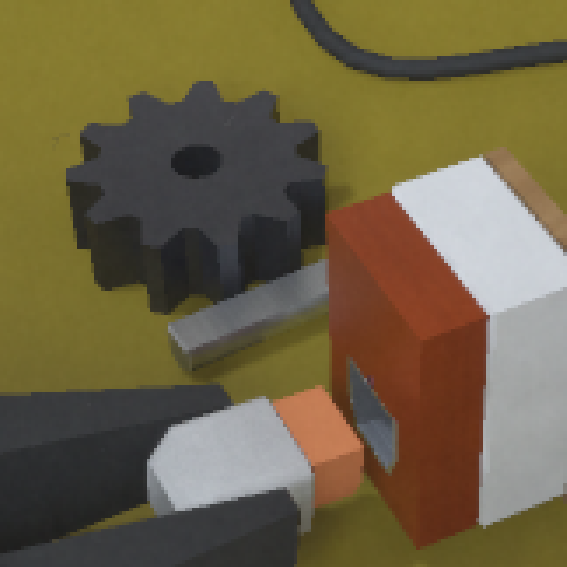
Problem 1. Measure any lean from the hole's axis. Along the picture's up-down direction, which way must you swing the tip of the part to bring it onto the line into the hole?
Upward

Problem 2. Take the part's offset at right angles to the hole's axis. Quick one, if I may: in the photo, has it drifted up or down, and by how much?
Down, 2 mm

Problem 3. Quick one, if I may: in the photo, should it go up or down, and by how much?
Up, 2 mm

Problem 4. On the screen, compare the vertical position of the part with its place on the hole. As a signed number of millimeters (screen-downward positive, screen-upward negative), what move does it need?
-2 mm
